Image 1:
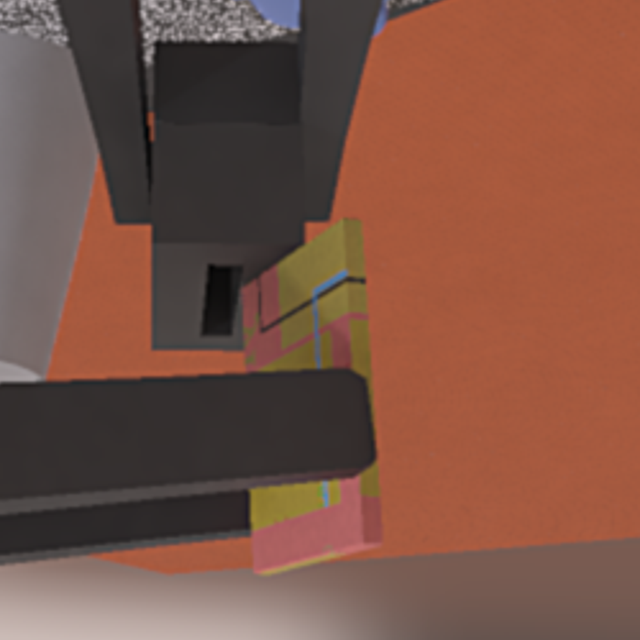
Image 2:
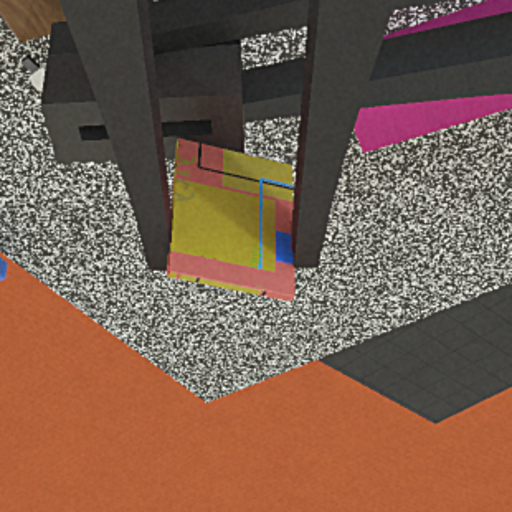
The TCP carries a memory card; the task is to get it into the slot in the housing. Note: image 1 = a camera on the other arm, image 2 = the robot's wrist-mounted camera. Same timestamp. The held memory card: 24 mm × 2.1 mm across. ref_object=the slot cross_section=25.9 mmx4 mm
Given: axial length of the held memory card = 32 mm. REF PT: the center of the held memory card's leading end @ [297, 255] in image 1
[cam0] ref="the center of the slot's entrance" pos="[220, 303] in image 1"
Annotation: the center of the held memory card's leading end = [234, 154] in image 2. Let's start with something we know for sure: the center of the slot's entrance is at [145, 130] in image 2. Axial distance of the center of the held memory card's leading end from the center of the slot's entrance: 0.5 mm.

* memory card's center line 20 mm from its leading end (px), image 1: [307, 441]
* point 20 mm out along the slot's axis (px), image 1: [220, 471]
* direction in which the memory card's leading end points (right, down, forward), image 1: [-0.03, -0.96, 0.29]
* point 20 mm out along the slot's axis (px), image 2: [141, 208]
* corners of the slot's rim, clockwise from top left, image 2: [78, 126], [211, 119], [212, 134], [81, 140]
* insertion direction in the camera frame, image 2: [0.00, -0.83, 0.56]
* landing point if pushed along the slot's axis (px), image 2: [234, 152]
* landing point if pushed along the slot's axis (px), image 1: [297, 251]

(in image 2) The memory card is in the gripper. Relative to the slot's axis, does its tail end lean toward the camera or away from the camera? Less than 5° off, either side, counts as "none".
none

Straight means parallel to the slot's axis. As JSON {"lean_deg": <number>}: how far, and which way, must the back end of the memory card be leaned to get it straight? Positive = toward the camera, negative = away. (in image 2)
{"lean_deg": 2}

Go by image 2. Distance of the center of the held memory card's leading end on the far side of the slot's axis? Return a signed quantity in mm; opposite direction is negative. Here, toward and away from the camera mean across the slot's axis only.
5.7

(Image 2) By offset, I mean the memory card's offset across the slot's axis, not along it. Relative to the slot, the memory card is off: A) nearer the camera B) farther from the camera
B

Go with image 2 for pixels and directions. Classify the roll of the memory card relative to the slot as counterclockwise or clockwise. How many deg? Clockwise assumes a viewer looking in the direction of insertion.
clockwise, 21°

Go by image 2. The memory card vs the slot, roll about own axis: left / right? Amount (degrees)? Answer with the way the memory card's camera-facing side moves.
right, 21°

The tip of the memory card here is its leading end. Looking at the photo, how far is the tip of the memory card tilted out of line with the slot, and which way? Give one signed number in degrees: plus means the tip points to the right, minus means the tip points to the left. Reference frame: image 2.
2°

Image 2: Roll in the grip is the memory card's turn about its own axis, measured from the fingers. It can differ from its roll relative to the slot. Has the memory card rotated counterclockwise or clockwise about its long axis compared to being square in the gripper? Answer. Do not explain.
clockwise
